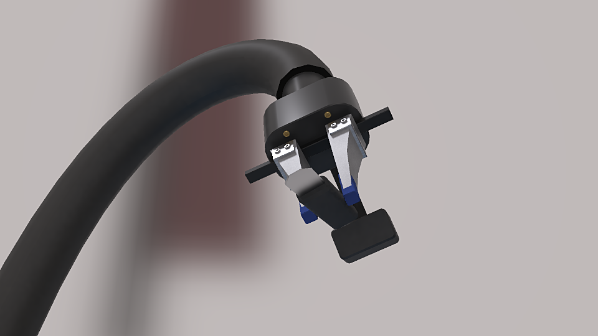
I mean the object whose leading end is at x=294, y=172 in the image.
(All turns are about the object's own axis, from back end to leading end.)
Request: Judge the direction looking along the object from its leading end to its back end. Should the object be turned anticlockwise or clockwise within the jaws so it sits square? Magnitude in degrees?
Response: clockwise, 6 deg
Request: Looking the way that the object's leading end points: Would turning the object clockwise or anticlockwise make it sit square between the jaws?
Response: anticlockwise
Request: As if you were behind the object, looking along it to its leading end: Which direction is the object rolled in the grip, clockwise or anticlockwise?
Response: clockwise
